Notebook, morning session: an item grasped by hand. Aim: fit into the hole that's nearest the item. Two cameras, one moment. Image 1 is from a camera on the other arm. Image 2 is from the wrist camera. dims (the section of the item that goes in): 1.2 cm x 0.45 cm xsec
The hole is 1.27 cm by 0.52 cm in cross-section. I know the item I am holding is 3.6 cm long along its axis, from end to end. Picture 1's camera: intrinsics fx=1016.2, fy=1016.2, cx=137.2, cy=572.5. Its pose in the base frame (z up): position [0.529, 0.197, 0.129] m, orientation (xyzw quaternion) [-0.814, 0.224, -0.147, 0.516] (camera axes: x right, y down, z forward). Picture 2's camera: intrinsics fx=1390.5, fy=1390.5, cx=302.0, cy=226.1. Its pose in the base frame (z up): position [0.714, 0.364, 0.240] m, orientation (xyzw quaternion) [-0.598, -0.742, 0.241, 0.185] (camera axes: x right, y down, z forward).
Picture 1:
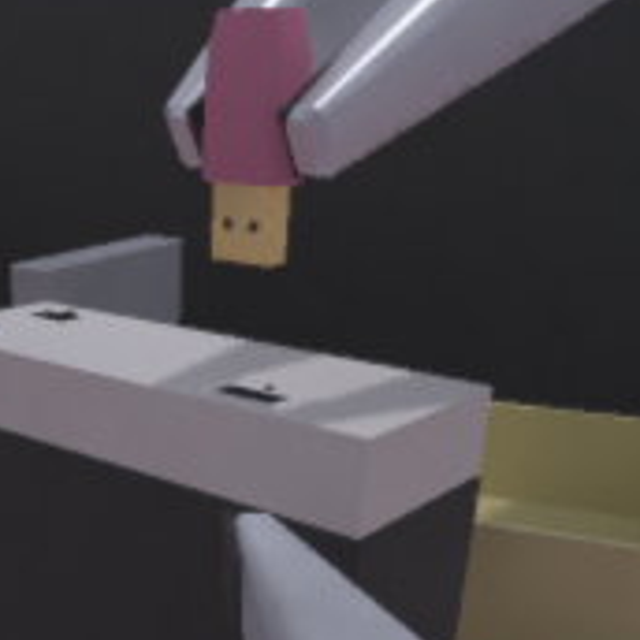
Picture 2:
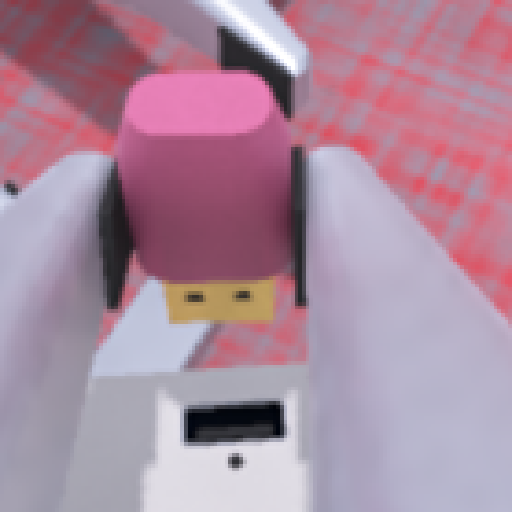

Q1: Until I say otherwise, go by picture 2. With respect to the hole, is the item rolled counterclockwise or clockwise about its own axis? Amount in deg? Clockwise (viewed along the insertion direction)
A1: clockwise, 3°
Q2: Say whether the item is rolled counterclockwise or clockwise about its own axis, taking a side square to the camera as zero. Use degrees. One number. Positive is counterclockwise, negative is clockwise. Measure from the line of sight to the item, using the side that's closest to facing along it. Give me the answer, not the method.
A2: -6
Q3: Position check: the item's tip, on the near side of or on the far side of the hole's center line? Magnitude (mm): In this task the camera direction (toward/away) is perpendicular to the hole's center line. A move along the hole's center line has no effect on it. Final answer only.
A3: far side, 3.1 mm
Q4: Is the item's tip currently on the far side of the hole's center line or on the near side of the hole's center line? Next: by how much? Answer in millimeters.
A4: far side, 3.1 mm
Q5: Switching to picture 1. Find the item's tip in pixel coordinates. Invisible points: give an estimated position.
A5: (247, 260)
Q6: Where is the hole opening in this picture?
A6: (250, 394)
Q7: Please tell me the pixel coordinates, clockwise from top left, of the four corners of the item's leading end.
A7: (210, 258), (228, 255), (285, 263), (267, 266)
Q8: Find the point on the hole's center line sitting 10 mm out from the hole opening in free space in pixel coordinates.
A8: (254, 336)
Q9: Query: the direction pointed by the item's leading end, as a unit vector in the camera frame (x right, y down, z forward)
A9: [-0.01, 0.90, 0.43]
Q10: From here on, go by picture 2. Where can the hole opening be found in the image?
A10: (234, 423)
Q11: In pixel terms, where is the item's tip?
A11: (222, 306)
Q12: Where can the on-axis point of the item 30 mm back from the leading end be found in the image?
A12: (203, 142)
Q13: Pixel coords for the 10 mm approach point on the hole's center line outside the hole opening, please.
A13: (229, 384)
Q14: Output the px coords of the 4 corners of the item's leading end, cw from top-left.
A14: (170, 291), (274, 289), (274, 322), (169, 324)
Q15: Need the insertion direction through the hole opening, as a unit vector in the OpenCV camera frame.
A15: [0.01, 0.58, 0.82]
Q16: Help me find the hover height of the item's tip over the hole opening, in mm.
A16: 22.9 mm
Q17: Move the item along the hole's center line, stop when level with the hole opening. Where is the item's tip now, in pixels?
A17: (232, 401)
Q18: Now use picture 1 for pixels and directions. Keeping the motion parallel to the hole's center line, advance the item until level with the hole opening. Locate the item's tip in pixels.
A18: (240, 397)
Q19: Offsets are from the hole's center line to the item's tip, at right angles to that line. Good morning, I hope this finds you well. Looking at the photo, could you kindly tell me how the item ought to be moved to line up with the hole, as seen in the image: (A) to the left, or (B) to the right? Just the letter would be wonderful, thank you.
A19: B
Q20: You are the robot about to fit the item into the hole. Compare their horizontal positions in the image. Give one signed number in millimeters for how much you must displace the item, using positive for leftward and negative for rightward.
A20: -1.8 mm
